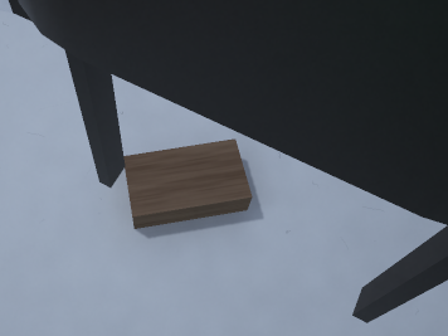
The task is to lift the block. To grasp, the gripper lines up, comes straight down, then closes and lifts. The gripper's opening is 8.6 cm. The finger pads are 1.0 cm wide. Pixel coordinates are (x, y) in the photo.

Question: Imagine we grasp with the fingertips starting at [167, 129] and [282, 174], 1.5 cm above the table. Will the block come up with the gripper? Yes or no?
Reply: No
